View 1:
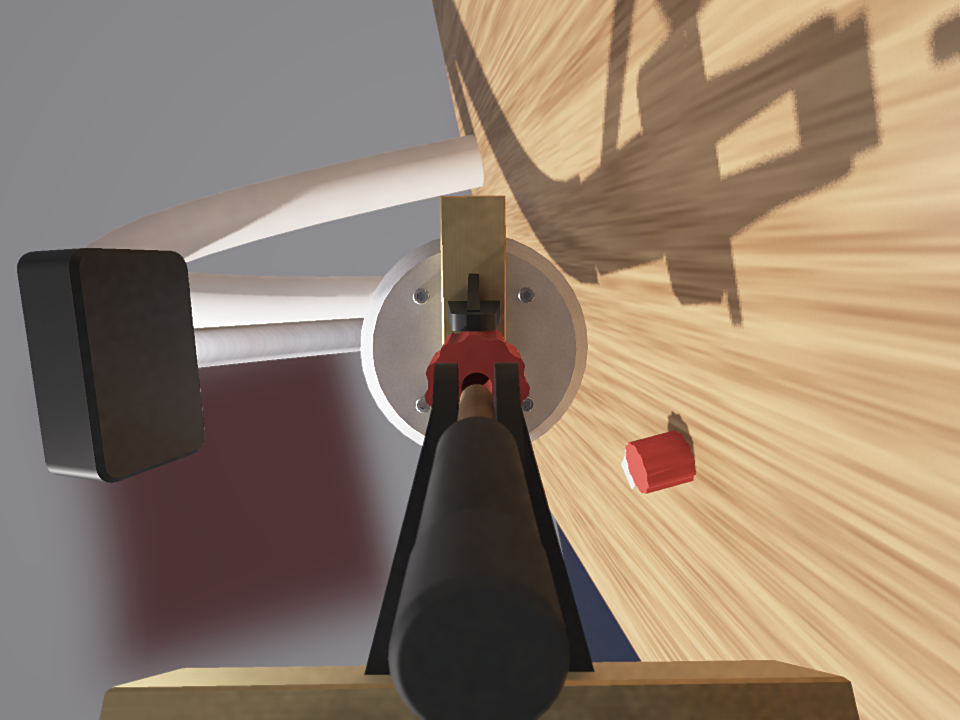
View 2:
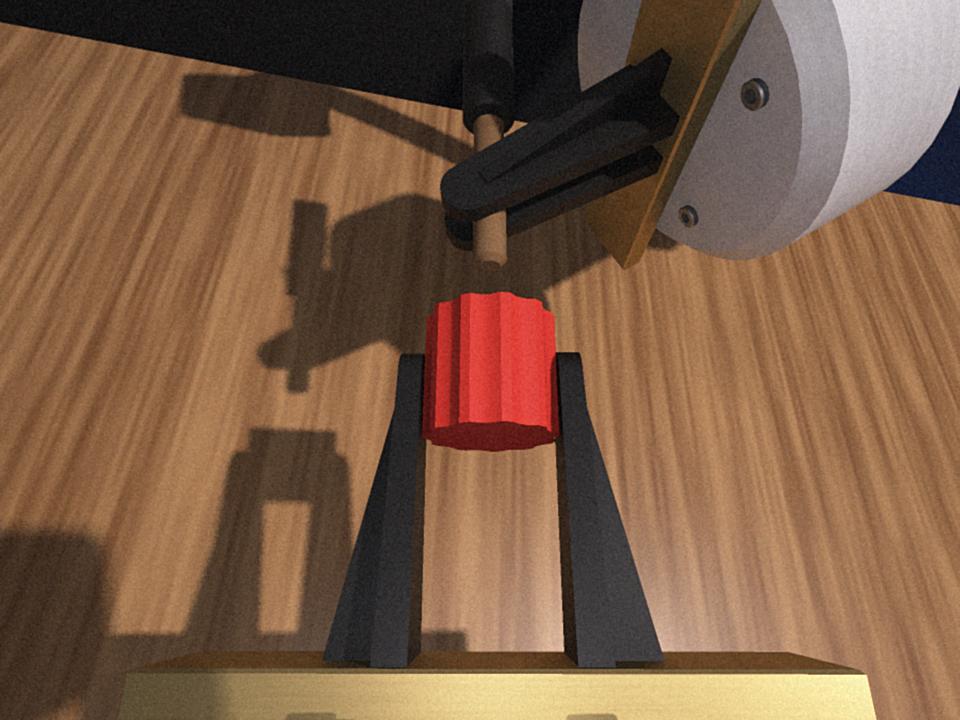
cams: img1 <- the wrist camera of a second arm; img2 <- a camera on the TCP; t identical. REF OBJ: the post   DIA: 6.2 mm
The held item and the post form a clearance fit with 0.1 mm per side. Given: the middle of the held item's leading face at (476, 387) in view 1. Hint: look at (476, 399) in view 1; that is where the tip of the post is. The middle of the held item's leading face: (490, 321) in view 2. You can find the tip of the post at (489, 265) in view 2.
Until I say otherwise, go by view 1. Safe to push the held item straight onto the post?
Yes. It's lined up and straight, so slide it straight on.
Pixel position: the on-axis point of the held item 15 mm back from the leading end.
(477, 375)
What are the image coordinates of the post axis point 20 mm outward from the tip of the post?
(476, 379)
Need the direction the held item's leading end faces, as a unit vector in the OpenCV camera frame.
[0.00, 0.15, -0.99]
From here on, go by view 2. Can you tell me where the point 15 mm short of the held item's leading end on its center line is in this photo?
(490, 403)
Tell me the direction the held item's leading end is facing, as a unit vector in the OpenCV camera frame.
[0.00, -0.94, 0.35]
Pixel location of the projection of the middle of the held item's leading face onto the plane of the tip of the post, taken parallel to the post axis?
(489, 266)
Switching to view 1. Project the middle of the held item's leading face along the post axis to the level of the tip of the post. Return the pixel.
(476, 399)
